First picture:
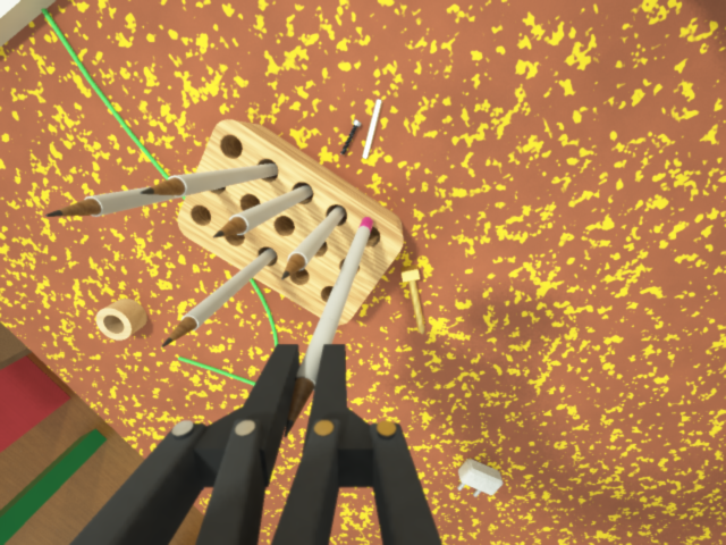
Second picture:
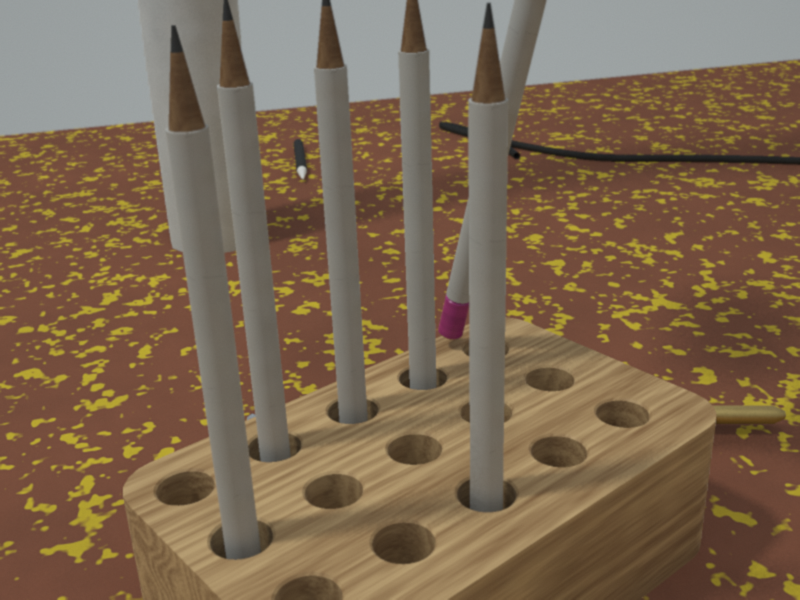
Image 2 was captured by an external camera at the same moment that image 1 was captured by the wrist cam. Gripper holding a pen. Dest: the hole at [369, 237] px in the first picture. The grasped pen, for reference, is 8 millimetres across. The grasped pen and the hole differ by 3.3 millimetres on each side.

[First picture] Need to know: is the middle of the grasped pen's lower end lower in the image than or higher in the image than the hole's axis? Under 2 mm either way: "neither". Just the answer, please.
Higher

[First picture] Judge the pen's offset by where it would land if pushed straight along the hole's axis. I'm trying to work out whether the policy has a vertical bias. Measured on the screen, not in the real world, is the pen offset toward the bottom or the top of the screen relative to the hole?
Top

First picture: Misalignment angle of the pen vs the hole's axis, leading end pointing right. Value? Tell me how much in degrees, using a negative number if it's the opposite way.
5

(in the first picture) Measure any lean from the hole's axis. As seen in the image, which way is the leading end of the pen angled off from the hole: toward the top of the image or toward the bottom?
top

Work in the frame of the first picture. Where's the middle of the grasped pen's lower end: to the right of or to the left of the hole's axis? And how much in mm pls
Left, 1.1 mm

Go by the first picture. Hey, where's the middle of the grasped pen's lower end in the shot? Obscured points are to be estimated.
(367,221)

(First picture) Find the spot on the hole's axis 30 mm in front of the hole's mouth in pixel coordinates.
(366,249)

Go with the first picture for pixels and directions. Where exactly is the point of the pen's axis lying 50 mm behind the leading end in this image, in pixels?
(352,262)

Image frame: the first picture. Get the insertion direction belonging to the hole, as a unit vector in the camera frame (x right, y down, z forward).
[0.09, -0.35, 0.93]

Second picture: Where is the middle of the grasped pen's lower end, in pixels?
(449,333)

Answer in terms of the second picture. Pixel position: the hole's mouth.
(485,347)

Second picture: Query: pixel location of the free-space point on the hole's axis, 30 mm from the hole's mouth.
(486,260)

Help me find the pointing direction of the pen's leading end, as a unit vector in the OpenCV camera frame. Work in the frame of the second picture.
[-0.16, 0.82, 0.55]

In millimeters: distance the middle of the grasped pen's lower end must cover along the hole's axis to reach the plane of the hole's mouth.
4.2 mm

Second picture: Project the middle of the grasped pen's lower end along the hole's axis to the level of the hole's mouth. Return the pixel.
(450,345)

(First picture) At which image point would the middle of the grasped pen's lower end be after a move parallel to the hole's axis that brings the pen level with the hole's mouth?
(368,220)

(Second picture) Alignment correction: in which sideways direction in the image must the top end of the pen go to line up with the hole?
Left

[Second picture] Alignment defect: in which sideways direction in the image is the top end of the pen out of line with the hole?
Right
